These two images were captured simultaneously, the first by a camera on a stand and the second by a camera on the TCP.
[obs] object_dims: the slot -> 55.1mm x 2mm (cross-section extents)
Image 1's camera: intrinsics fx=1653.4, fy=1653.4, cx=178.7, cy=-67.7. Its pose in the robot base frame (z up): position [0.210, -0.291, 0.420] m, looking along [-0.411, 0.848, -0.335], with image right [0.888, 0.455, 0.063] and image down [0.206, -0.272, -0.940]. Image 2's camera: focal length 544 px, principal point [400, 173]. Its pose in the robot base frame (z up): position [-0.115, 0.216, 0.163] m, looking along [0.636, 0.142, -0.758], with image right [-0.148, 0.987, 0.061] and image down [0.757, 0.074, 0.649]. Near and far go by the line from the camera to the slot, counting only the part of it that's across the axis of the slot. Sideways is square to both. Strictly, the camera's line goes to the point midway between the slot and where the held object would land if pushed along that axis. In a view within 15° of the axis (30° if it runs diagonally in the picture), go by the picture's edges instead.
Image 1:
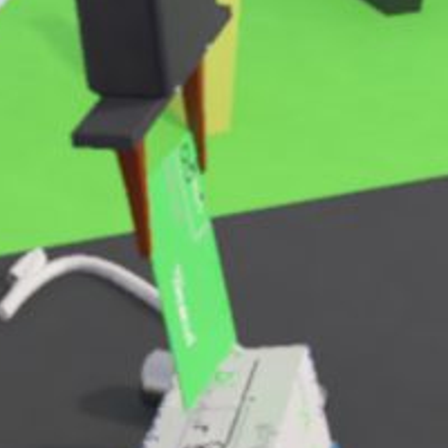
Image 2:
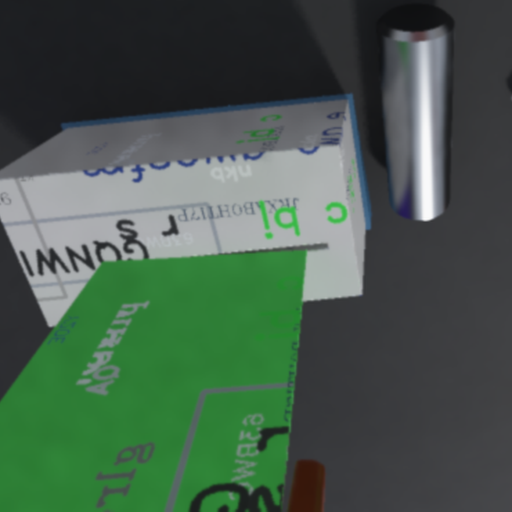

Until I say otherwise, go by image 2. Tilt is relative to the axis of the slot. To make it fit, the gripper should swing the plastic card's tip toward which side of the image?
Right
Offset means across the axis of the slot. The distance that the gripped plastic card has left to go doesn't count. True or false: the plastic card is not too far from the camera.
True
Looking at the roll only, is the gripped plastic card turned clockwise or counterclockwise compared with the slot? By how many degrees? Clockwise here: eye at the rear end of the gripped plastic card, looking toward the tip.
Clockwise, 6 degrees
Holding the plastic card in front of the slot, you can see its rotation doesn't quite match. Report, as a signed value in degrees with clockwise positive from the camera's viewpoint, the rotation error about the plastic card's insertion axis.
+6 degrees
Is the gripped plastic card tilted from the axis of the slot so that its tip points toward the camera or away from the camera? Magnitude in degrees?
Away, 2 degrees
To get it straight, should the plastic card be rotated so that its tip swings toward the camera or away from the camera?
Toward the camera
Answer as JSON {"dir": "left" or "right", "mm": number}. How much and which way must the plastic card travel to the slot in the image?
{"dir": "right", "mm": 7.2}
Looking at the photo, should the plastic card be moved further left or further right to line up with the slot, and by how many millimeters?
Further right, 7.2 mm
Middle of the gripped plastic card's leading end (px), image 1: [211, 376]
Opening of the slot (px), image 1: [241, 400]
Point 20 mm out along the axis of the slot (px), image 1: [230, 353]
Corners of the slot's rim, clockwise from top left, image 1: [253, 360], [258, 359], [228, 443], [223, 444]
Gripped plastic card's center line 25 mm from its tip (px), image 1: [198, 314]
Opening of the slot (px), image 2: [236, 255]
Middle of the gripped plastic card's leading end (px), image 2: [206, 256]
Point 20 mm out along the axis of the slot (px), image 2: [218, 295]
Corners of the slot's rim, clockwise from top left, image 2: [145, 261], [326, 243], [327, 248], [147, 267]
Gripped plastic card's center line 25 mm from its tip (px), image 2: [183, 314]
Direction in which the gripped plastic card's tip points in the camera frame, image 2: [-0.11, -0.39, 0.91]
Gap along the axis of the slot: 12.6 mm
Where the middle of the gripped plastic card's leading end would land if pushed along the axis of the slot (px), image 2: [219, 233]
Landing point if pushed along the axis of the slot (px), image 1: [219, 406]
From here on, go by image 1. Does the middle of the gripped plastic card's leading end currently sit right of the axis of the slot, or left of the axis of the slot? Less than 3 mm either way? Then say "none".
Left
